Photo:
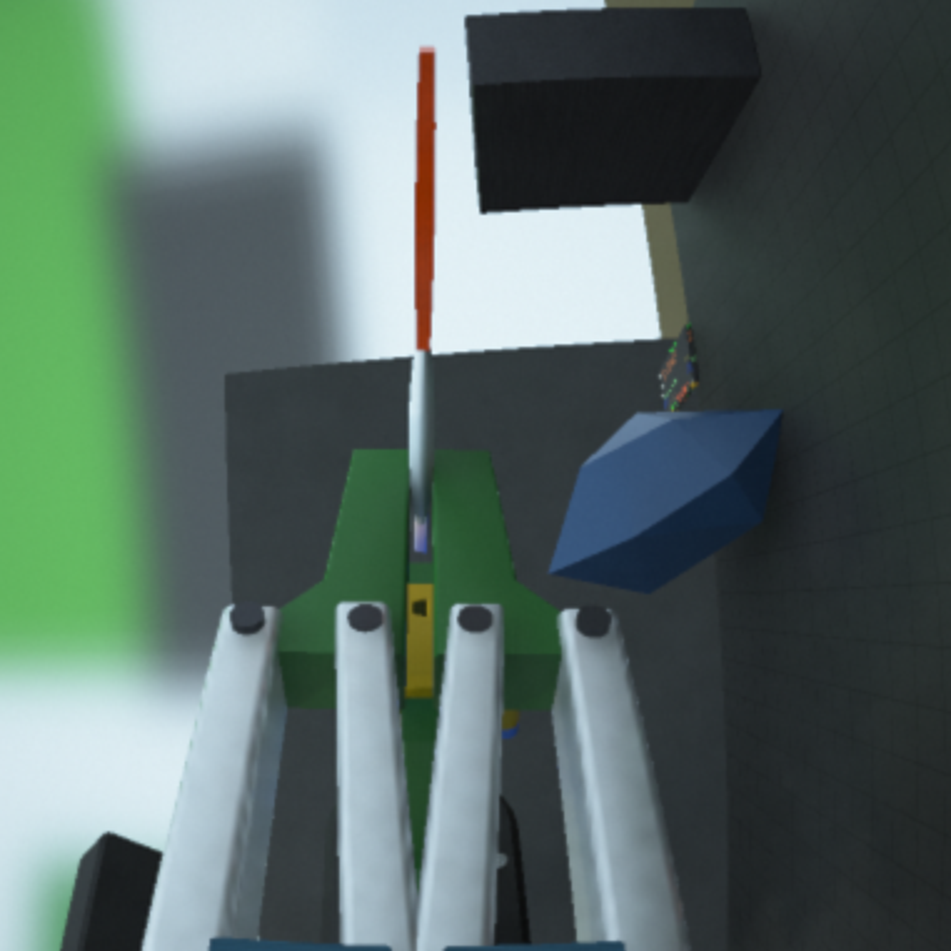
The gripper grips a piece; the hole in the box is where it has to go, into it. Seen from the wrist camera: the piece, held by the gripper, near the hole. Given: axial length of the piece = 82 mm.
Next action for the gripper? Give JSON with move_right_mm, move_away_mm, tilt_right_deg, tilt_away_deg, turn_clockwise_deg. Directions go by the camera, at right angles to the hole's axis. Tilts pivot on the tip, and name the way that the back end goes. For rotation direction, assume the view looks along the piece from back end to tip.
{"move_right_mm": 0.0, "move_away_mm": -2.5, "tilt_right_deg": 0, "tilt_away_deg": 0, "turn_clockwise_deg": -2}
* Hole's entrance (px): (420, 607)
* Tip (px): (420, 545)
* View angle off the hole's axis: 46 degrees
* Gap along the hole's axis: 12.4 mm
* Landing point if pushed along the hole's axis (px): (420, 597)
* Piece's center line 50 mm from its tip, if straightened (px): (423, 272)
